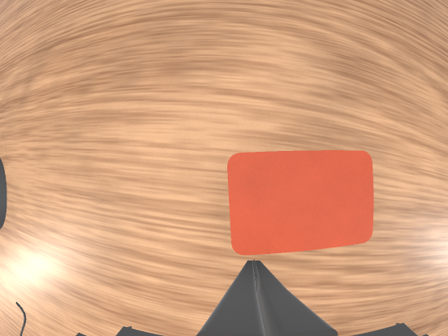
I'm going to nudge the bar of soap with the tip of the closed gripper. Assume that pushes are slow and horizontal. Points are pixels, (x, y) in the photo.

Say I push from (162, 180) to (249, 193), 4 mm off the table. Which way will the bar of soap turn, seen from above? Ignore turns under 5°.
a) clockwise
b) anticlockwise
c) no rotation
c
